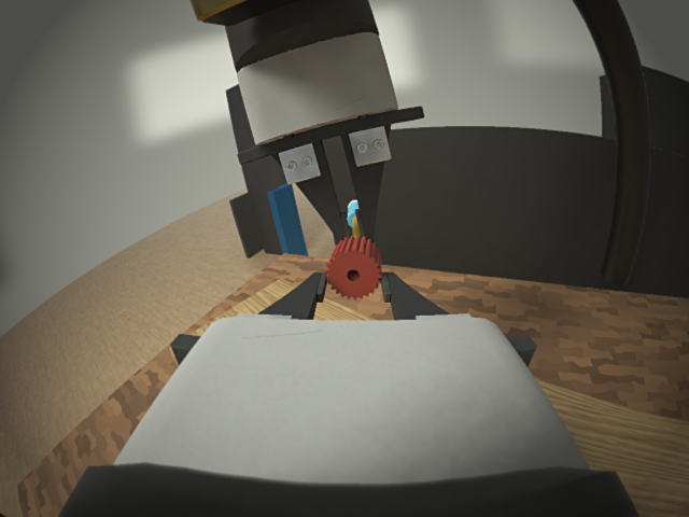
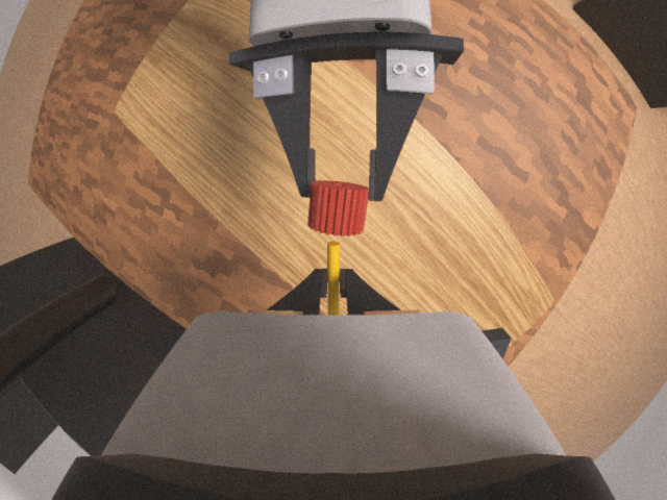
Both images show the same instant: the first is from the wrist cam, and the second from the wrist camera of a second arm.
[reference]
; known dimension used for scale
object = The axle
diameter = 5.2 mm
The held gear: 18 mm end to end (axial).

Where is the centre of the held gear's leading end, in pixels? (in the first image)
(356, 258)
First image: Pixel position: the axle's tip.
(357, 249)
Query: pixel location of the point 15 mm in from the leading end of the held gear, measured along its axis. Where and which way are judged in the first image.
(353, 272)
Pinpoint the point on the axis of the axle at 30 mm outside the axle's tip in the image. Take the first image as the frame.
(358, 273)
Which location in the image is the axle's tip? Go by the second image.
(333, 243)
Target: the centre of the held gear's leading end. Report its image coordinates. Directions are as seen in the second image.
(335, 226)
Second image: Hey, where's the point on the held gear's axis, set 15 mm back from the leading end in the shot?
(339, 191)
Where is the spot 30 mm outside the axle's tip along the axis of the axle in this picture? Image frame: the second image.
(333, 170)
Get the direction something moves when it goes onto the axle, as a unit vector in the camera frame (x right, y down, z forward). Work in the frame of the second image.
[0.00, 0.92, 0.40]
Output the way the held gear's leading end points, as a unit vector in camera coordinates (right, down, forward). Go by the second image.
[-0.10, 0.92, 0.37]
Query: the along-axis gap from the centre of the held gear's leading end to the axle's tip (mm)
6 mm
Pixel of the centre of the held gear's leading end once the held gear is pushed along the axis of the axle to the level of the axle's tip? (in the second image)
(335, 241)
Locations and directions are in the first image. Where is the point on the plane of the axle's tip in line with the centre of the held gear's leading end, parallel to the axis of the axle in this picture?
(356, 254)
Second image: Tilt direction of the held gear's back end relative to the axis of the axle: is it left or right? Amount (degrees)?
Right, 6°
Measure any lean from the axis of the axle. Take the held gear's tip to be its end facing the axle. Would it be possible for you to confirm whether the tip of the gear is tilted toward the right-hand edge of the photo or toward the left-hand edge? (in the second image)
It is tilted toward the left-hand edge.
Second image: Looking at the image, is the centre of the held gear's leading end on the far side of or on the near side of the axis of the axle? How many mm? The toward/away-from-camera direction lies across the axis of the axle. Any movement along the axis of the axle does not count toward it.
Far side, 3 mm
